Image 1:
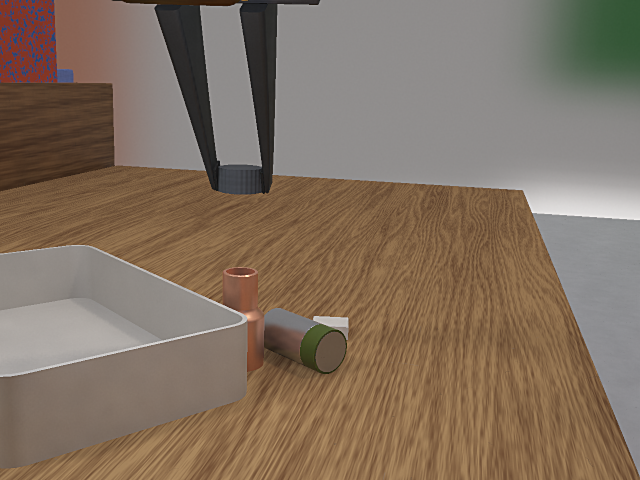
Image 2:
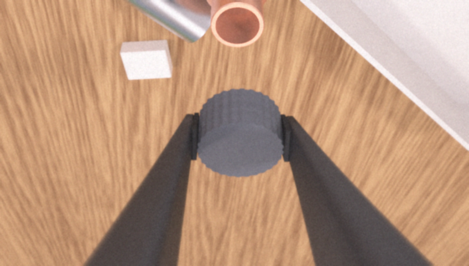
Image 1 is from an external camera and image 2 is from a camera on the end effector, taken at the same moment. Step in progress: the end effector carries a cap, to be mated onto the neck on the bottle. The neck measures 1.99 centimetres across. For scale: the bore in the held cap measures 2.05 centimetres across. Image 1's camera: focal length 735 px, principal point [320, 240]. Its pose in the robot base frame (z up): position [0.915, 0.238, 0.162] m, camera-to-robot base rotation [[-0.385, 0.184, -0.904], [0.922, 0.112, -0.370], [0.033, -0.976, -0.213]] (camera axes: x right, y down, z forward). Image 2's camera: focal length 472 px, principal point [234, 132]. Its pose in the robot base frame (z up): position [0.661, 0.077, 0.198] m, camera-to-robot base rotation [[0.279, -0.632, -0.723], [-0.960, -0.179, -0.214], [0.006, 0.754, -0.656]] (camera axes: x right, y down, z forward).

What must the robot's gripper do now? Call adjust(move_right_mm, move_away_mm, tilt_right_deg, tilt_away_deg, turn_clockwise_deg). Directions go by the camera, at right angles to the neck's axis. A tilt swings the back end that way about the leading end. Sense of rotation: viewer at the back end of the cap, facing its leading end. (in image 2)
adjust(-0.2, 0.0, 0, 0, 0)
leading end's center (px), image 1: [241, 190]
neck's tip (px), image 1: [240, 271]
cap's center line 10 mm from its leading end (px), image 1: [241, 172]
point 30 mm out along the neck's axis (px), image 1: [241, 219]
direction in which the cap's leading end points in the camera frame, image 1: [-0.03, 0.98, 0.22]
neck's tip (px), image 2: [237, 26]
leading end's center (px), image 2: [239, 118]
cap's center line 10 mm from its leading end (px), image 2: [240, 143]
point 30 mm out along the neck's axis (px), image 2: [238, 82]
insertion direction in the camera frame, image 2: [-0.01, -0.75, 0.66]
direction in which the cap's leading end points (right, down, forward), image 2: [0.00, -0.75, 0.66]
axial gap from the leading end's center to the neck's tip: 45.8 mm
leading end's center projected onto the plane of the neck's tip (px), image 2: [238, 26]
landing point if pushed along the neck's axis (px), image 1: [240, 271]
